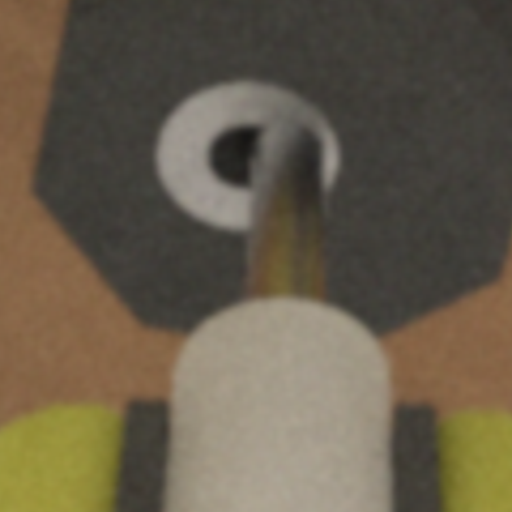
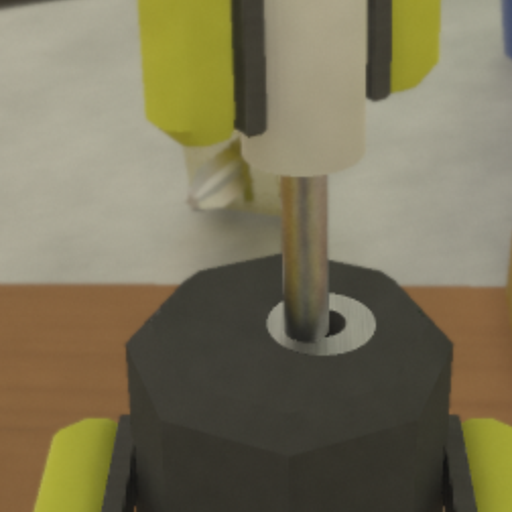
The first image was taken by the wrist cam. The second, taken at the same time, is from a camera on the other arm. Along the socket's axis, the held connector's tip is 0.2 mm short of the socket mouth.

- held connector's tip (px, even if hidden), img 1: (289, 145)
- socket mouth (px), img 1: (247, 156)
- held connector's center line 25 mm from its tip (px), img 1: (278, 493)
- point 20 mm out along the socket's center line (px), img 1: (231, 415)
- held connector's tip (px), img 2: (306, 334)
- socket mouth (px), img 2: (321, 323)
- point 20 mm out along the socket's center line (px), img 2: (323, 121)
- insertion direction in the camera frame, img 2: [0.00, 0.93, 0.37]
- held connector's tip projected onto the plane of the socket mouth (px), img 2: (306, 336)
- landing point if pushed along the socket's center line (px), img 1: (289, 143)

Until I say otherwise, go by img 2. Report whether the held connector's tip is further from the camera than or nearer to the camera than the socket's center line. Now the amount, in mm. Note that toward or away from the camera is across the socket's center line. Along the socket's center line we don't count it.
nearer, 2 mm

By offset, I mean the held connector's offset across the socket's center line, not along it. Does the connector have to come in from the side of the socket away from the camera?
No

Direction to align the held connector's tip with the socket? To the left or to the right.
right

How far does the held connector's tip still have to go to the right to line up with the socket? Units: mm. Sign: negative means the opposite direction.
1

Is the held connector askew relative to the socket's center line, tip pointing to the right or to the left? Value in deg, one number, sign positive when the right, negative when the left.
1

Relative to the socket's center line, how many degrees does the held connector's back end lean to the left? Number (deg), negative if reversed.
1

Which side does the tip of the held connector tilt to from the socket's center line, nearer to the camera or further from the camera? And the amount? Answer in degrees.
nearer, 1 degree
